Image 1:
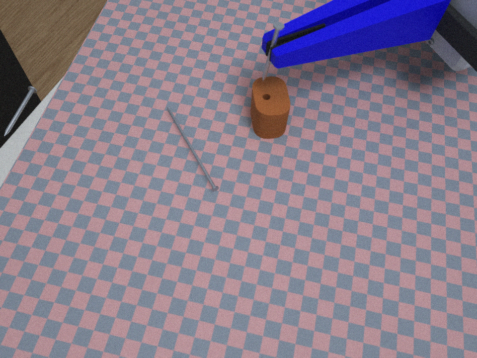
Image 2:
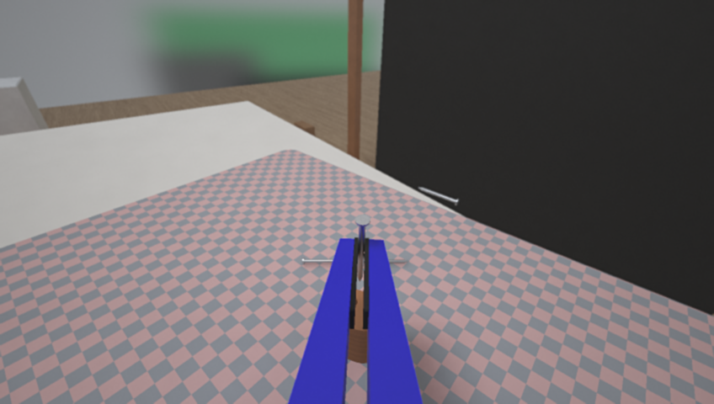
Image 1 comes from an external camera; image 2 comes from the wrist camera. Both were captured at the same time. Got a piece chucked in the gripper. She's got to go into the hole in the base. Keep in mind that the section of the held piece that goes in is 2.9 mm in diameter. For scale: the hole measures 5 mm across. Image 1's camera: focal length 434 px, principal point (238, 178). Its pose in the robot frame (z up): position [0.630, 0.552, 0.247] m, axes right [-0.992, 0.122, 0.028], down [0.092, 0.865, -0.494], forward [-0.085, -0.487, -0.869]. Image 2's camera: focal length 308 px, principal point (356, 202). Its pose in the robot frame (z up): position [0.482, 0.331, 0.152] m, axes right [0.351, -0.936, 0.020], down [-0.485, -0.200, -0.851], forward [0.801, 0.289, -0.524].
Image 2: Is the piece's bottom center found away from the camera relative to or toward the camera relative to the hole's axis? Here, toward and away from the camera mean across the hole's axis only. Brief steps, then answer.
Image 2: bottom at (359, 281), hole at (352, 301)
Image 1: bottom at (263, 81), hole at (266, 96)
Let g be the gap along the axis, d the offset away from image 2's camera, and s the offset to the right in image 2
s ≈ 3.1 mm
In image 2 it looks 9.5 mm out along the axis: 0.65 g + 0.76 d - 0.01 s = 9.5
In image 1 it looks 9.2 mm out along the axis: 0.65 g - 0.42 d + 0.63 s = 9.2
Solving: g = 12.4 mm, d = 1.9 mm
Final answer: Away
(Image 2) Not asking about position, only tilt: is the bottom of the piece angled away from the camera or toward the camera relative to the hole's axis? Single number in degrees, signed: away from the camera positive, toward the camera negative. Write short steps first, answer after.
Bottom at (359, 281)
30 mm back along its center line: (361, 239)
If it were straight, that would be at (361, 232)
The difference has a component of 6.4 px toward the camera
At about 1.41 px/mm, that's 6.4 / 1.41 = 4.5 mm
Its upper end leans asin(4.5 / 30) = 9° that way, so its bottom points away from the camera
Final answer: 9
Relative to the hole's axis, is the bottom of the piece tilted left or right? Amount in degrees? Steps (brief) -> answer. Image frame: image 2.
Bottom at (359, 281)
30 mm back along its center line: (361, 239)
If it were straight, that would be at (361, 232)
The difference has a component of 0.4 px right
At about 2.29 px/mm, that's 0.4 / 2.29 = 0.2 mm
Its upper end leans asin(0.2 / 30) = 0° that way
Final answer: 0°
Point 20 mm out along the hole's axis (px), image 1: (269, 75)
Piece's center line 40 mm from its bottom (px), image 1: (277, 28)
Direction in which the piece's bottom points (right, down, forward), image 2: [-0.02, 0.76, 0.65]
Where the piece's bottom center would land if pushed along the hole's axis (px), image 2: (359, 298)
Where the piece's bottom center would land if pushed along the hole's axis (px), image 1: (261, 94)
